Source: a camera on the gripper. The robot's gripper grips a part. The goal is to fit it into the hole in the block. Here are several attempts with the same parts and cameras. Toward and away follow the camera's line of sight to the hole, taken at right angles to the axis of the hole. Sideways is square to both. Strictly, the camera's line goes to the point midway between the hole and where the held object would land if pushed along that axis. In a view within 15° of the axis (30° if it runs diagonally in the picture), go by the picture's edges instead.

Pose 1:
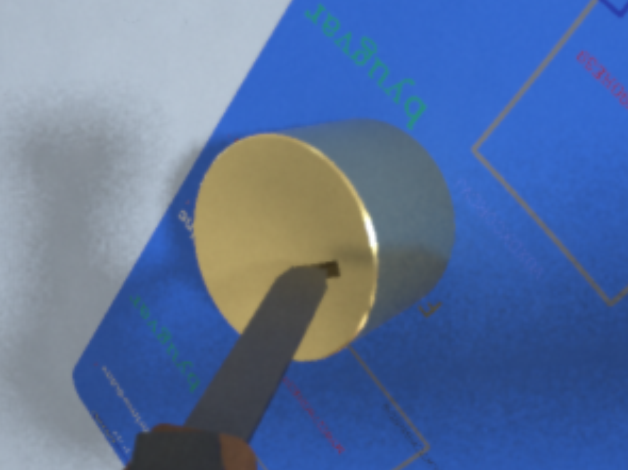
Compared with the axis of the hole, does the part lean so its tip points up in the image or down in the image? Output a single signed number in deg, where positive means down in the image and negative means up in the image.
-20
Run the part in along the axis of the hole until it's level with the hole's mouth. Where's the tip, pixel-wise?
[324, 262]

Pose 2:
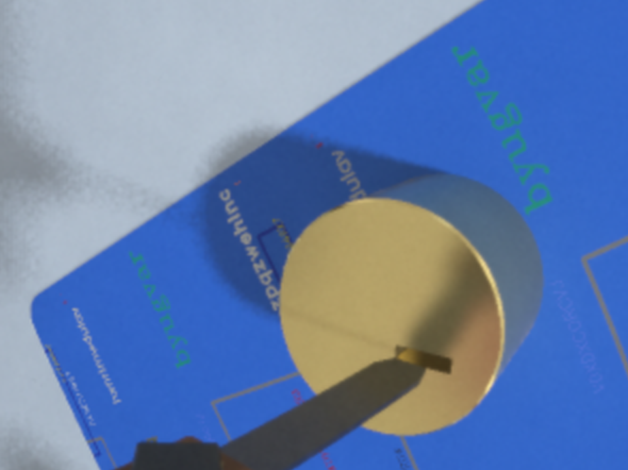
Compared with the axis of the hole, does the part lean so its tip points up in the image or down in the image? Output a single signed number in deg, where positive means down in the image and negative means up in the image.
6
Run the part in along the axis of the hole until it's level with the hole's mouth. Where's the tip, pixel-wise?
[417, 358]

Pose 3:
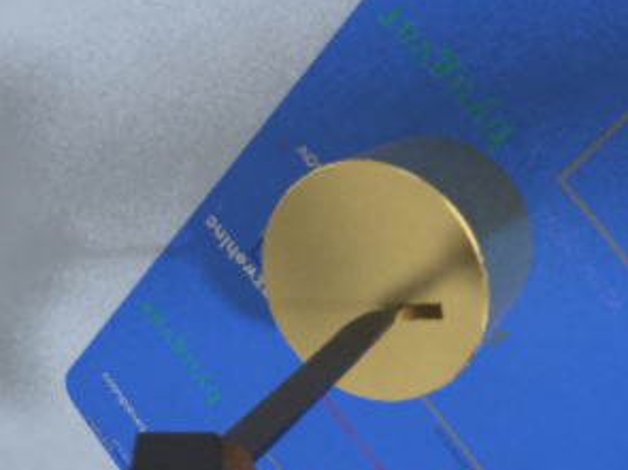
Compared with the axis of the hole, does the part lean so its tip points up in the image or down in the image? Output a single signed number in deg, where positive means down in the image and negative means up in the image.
-4
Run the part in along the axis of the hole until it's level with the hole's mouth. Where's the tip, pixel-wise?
[386, 307]
